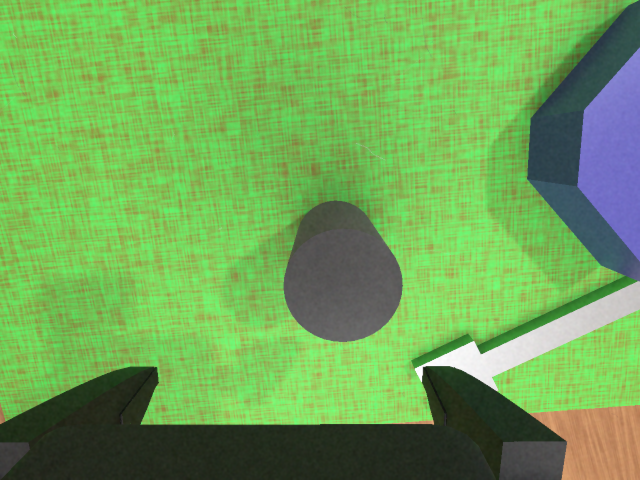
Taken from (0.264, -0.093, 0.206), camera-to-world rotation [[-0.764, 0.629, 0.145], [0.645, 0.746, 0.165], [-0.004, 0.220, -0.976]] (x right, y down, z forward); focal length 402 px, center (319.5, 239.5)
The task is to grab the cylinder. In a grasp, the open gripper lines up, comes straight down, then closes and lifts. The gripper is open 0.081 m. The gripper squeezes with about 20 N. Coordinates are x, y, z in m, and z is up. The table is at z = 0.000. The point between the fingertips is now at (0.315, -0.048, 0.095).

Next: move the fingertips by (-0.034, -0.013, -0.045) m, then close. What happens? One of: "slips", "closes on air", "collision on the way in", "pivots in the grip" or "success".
success

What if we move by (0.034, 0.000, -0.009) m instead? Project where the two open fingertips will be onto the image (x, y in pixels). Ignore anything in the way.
(98, 418) and (335, 418)

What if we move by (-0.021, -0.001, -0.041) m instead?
(234, 286) and (438, 285)
